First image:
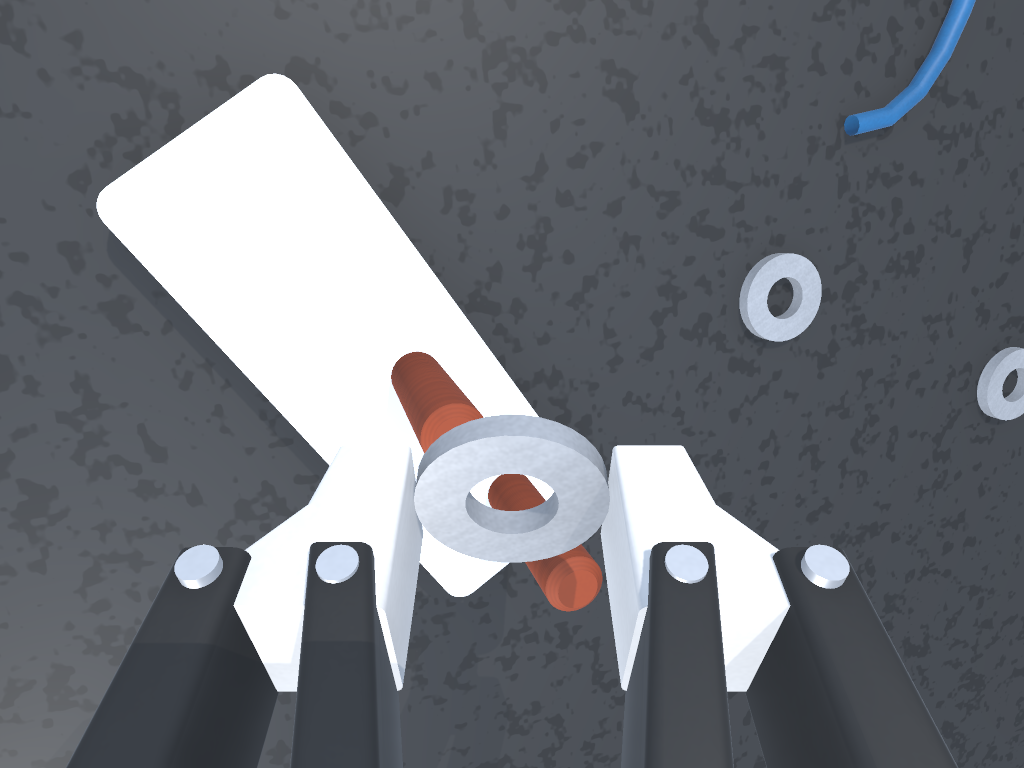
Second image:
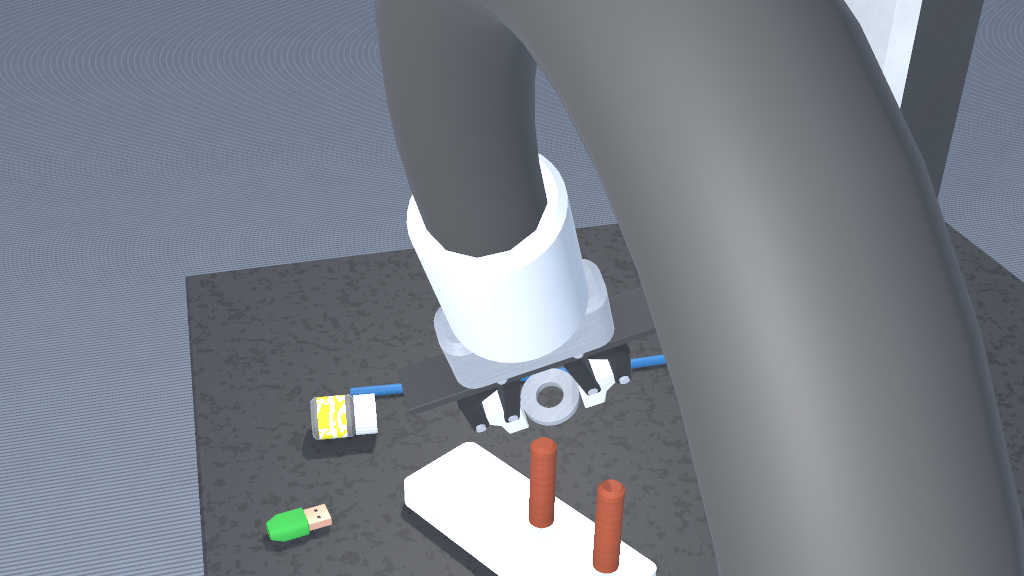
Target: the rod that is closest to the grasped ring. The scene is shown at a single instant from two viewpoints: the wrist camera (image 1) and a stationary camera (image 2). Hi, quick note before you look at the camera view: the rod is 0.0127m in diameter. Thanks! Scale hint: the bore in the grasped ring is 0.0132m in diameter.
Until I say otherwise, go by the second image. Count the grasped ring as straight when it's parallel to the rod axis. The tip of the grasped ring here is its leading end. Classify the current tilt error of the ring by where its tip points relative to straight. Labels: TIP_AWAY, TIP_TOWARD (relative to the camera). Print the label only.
TIP_AWAY

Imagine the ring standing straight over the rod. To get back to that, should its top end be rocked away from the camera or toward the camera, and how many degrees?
Away from the camera, 29 degrees.

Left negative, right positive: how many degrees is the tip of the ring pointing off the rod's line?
9°

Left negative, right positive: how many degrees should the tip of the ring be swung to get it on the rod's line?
-9°

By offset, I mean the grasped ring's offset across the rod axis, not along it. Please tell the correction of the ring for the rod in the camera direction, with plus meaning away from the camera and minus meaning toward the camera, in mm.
-2 mm

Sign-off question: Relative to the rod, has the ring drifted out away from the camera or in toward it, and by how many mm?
Out away from the camera, 2 mm

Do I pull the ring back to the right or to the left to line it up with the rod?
left
